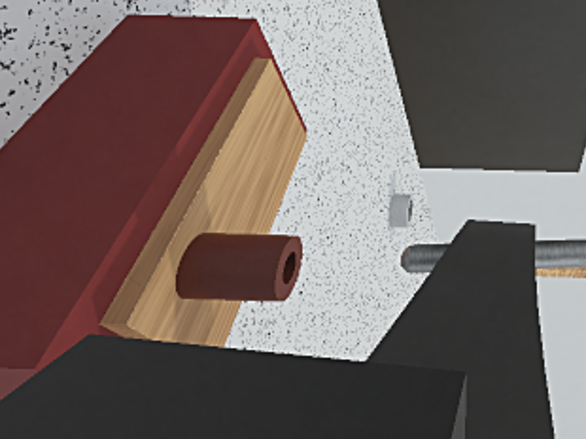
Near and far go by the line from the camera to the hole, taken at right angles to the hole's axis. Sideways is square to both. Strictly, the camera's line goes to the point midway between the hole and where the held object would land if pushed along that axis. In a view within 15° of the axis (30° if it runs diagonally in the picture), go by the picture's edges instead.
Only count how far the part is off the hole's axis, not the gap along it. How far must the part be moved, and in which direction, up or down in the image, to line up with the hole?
2.2 mm down

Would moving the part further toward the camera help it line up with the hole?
No

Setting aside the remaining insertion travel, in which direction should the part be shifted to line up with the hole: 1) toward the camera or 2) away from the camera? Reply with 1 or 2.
2

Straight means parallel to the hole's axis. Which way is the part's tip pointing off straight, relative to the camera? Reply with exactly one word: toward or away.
toward

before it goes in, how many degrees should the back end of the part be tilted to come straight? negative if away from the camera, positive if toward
+5°

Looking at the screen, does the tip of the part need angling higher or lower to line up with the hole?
Higher
